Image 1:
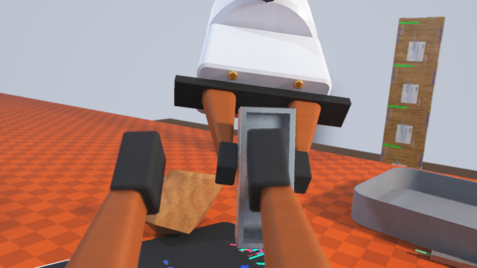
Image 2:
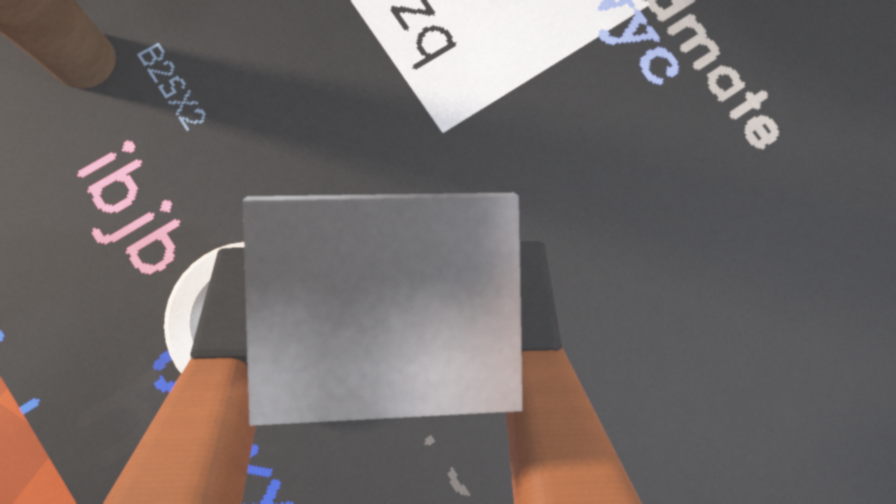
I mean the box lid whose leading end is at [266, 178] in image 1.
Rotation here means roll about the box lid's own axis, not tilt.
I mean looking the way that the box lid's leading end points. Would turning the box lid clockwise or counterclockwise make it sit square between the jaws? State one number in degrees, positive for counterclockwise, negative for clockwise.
6
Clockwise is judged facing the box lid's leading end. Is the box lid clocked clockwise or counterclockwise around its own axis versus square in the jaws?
counterclockwise
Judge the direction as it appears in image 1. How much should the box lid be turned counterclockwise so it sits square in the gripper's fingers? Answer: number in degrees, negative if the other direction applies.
-6
